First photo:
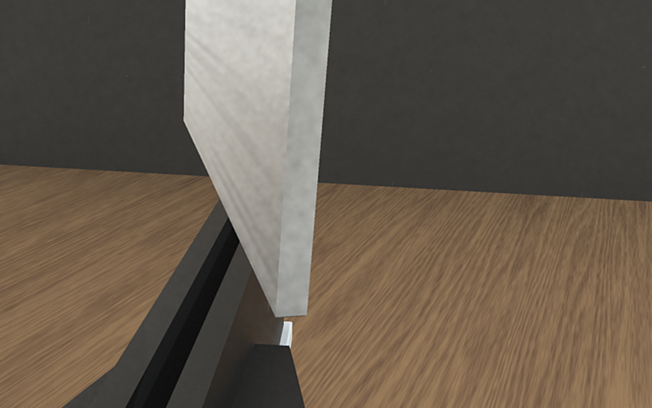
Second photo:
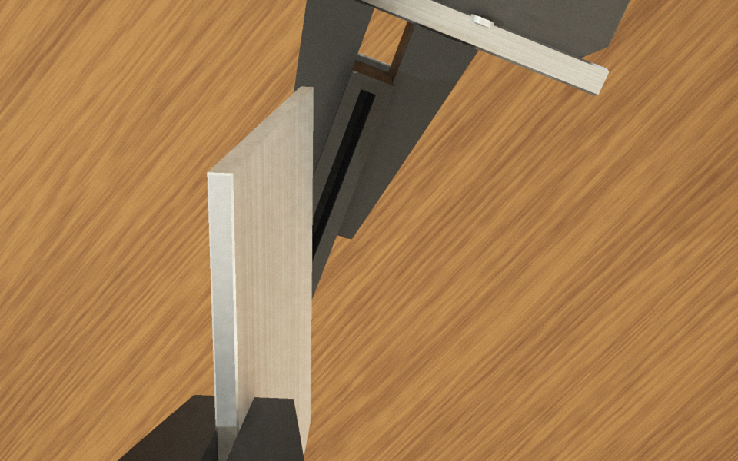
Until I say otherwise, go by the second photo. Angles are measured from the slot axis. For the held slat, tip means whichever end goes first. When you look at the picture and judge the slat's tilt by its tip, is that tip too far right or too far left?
The tip is too far right.
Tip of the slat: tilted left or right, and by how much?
Right by 2°
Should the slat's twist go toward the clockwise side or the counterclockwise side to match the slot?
clockwise
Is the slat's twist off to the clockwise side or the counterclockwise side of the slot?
counterclockwise
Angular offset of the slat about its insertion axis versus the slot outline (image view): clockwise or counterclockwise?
counterclockwise
